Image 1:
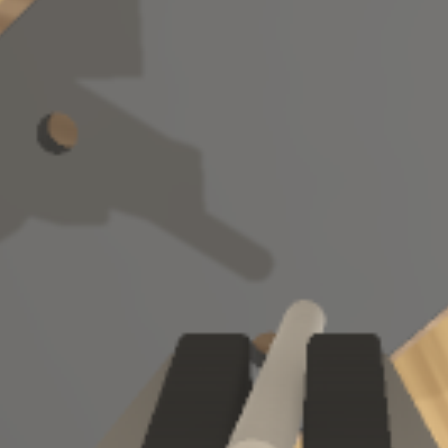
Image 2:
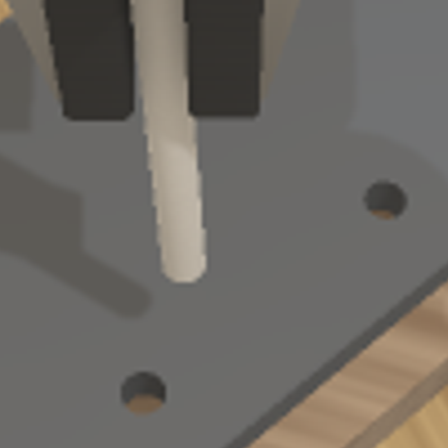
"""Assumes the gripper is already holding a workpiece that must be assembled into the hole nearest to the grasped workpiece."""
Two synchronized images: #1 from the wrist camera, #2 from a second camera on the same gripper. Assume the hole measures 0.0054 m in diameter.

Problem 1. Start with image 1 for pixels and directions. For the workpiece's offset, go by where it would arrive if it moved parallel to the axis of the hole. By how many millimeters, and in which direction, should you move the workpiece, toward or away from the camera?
9.3 mm away from the camera
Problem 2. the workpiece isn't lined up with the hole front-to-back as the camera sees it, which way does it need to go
back, away from the camera
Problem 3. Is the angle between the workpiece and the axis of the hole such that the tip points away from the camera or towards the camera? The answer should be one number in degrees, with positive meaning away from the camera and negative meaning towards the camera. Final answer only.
6.4
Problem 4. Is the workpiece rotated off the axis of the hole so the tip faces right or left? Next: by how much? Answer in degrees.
Right, 3.6°
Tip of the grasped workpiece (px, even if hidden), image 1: [304, 319]
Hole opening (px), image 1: [269, 352]
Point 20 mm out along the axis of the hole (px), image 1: [263, 407]
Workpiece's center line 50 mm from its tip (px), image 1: [264, 438]
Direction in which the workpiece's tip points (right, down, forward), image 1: [0.05, -0.23, 0.97]
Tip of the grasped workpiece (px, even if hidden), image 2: [184, 267]
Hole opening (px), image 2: [143, 392]
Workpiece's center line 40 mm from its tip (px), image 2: [159, 18]
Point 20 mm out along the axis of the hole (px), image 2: [137, 318]
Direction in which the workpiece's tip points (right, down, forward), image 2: [0.04, 0.41, 0.91]
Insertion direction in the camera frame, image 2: [-0.02, 0.30, 0.95]
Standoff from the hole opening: 14.6 mm
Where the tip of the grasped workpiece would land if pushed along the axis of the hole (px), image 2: [185, 324]
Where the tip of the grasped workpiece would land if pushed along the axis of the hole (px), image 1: [305, 286]
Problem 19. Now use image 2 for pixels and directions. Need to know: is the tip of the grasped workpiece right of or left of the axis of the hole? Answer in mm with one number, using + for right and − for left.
5.3
